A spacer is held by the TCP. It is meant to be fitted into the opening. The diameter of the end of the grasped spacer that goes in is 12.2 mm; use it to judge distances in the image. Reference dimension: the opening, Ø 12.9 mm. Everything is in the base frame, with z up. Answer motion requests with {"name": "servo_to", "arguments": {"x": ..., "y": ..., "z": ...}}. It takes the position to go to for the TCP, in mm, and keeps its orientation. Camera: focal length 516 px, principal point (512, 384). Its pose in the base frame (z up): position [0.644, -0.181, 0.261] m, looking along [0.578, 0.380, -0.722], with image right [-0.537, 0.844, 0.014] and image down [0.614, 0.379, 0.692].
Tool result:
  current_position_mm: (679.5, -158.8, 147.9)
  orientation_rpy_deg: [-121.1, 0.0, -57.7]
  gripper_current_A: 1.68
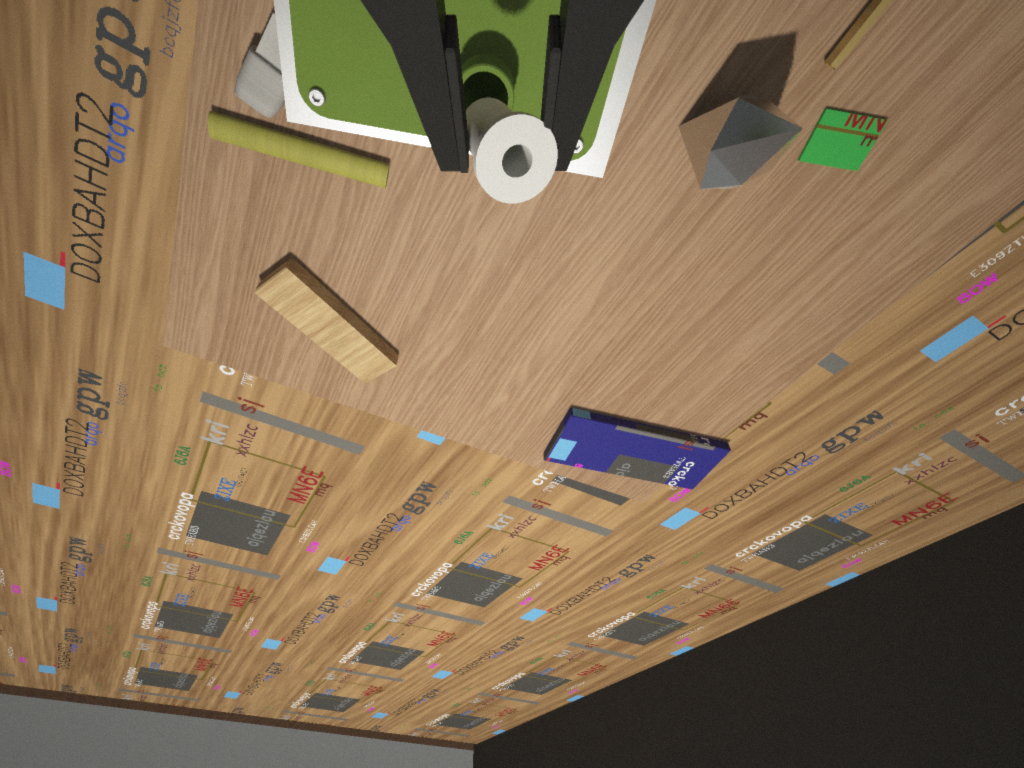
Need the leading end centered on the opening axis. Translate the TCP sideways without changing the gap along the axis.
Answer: {"name": "servo_to", "arguments": {"x": 682.3, "y": -158.8, "z": 147.9}}
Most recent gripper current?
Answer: 1.68 A
